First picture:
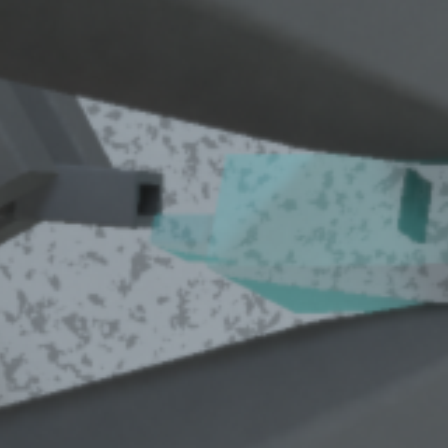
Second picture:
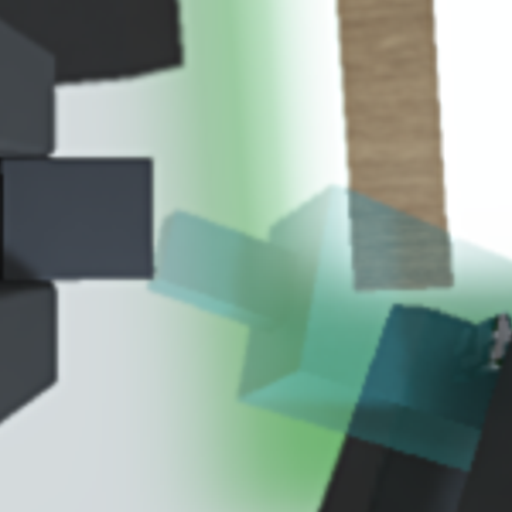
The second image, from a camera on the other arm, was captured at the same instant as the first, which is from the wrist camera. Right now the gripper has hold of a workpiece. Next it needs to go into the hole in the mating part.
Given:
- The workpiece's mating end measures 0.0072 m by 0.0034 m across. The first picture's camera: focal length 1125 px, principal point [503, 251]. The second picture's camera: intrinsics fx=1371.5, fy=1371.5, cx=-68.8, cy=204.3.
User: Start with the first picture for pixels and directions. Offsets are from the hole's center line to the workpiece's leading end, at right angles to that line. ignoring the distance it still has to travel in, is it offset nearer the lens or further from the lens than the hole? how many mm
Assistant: nearer the lens, 2.8 mm

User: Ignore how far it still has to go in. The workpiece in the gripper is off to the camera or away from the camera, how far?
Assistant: To the camera, 2.8 mm.

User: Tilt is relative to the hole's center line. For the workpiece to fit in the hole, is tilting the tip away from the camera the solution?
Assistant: No

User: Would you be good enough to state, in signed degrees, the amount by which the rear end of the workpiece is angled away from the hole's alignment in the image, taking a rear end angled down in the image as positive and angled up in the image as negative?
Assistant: -5°

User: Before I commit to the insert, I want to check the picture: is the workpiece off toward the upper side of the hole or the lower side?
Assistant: It's off toward the lower side in the picture.

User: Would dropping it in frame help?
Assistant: No

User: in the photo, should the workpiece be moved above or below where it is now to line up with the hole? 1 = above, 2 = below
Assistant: 1

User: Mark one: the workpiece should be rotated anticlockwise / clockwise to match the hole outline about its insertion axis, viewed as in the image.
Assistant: anticlockwise
